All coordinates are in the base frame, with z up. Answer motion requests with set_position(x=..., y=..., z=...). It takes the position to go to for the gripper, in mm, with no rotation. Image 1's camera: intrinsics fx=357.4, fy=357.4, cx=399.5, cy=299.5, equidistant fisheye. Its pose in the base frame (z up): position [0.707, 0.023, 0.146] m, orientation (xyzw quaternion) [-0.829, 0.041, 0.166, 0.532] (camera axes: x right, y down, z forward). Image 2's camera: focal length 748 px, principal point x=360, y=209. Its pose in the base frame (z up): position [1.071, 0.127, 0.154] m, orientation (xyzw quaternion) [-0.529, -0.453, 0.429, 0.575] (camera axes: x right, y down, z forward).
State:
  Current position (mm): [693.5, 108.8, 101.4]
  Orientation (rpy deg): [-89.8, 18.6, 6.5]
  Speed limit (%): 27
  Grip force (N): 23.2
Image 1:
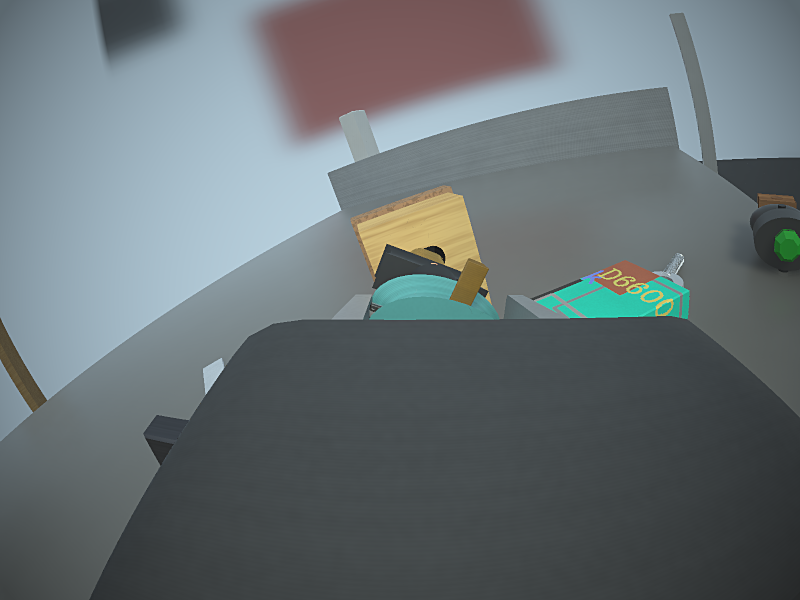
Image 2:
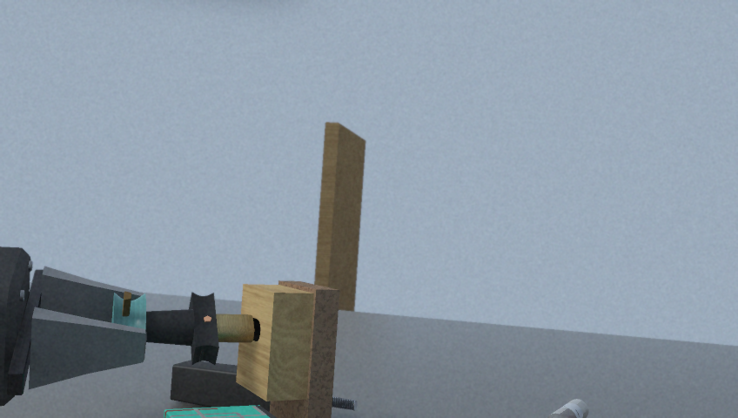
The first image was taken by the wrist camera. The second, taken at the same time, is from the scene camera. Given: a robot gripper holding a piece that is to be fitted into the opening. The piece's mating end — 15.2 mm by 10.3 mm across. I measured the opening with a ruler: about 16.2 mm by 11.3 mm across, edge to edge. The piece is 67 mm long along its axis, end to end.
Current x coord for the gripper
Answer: 693.5 mm

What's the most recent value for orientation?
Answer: [-89.8, 18.6, 6.5]
